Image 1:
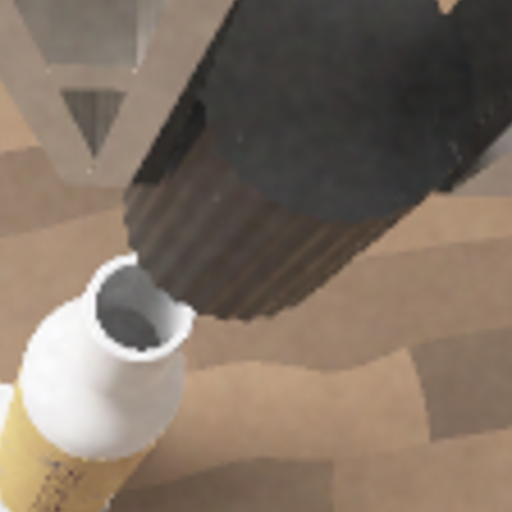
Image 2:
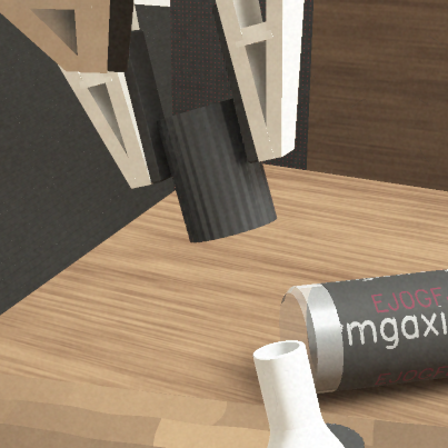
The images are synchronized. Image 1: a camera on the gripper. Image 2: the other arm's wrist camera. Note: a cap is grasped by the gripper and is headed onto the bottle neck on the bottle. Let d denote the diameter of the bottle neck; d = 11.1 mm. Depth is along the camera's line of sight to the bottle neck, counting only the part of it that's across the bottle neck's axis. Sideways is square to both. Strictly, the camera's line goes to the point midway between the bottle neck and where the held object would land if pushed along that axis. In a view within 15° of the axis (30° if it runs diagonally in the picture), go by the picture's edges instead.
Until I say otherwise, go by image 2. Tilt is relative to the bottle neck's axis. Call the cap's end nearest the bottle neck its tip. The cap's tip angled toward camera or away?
toward

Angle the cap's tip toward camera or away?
away

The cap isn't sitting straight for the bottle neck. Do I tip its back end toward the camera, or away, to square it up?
Toward

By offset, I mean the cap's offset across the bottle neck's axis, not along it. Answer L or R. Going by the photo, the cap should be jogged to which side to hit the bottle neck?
R

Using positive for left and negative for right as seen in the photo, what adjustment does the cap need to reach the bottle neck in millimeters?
-3.4 mm

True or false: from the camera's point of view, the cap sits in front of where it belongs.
False

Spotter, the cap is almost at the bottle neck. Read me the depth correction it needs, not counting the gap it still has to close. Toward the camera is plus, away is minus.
+1.0 mm

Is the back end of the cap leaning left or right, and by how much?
Left, 2°

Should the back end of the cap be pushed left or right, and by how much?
Right, 2°

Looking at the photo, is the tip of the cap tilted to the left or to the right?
To the right.
